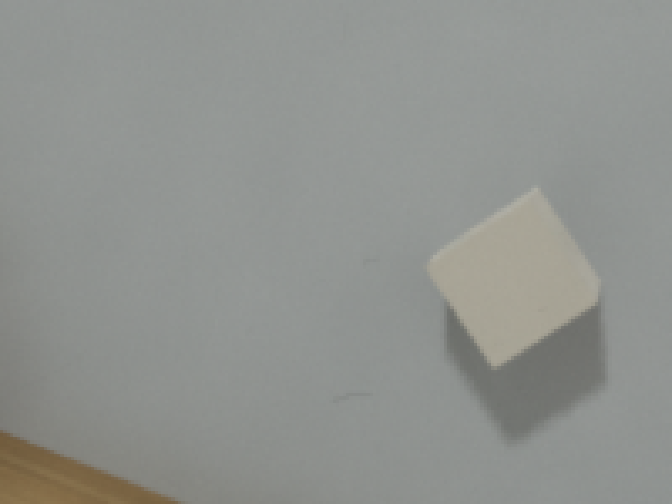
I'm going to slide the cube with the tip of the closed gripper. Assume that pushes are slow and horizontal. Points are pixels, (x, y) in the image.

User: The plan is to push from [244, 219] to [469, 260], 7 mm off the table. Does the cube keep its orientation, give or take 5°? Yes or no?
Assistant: Yes
